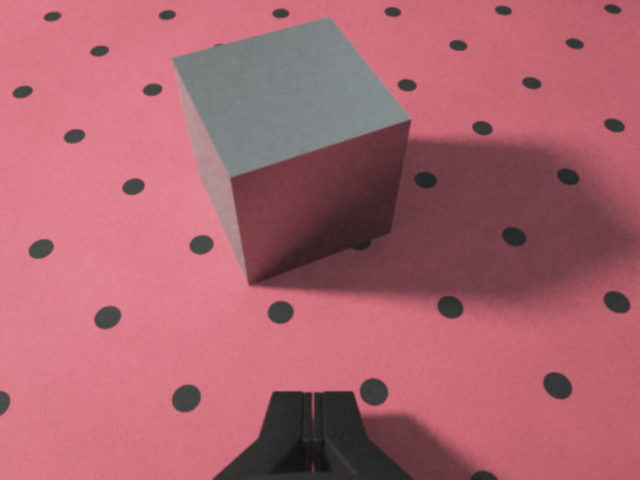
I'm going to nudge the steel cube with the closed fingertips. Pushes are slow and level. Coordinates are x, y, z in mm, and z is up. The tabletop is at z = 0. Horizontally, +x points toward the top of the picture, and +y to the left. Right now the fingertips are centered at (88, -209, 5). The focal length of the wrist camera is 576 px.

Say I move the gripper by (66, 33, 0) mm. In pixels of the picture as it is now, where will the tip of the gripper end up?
(217, 216)

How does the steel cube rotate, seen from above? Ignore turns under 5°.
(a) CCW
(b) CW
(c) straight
b

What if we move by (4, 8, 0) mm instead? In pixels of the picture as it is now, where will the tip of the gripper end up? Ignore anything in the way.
(284, 395)
